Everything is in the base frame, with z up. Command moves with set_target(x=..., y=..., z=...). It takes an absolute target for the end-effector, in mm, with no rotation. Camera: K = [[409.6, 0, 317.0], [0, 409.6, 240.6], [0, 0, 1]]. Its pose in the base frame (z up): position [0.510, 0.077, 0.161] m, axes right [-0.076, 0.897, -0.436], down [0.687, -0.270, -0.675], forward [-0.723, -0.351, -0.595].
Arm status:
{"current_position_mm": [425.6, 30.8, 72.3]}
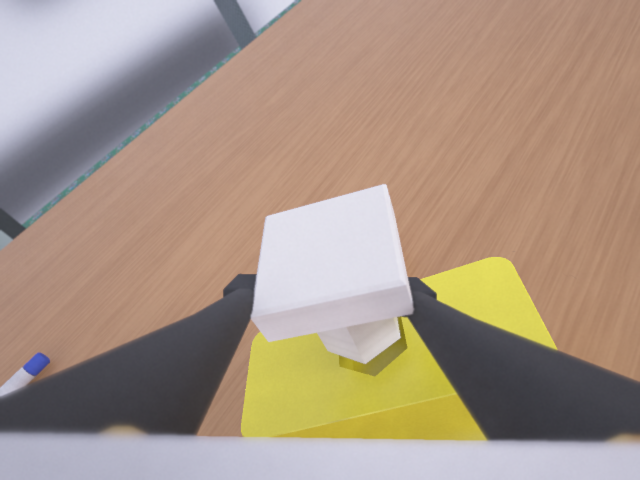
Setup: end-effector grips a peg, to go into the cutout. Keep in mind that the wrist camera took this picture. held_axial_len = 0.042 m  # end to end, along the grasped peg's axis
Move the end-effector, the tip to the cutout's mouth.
set_target(x=425.6, y=30.7, z=64.9)
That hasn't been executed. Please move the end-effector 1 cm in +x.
set_target(x=435.6, y=30.8, z=72.3)
